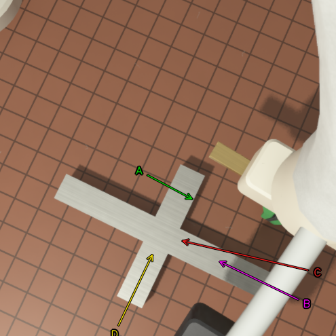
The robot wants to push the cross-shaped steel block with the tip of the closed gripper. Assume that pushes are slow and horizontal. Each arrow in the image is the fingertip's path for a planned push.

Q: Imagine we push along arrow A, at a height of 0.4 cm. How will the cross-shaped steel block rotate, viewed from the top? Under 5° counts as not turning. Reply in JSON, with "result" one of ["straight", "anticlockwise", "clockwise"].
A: {"result": "clockwise"}

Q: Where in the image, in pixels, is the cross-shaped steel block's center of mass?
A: (161, 235)

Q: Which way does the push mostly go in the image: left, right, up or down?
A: right
